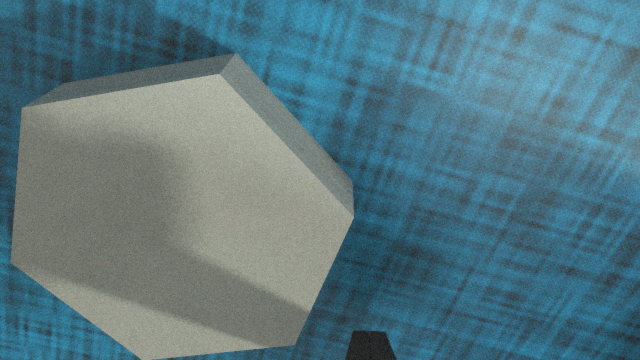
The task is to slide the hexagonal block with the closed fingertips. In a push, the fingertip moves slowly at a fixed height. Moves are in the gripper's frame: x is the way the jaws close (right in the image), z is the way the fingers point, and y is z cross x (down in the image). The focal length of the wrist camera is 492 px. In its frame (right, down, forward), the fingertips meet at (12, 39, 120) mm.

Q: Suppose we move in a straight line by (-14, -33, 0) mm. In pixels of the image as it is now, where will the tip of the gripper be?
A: (314, 225)

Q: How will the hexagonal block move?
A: It slides, and turns counterclockwise by about 20° (seen from above).
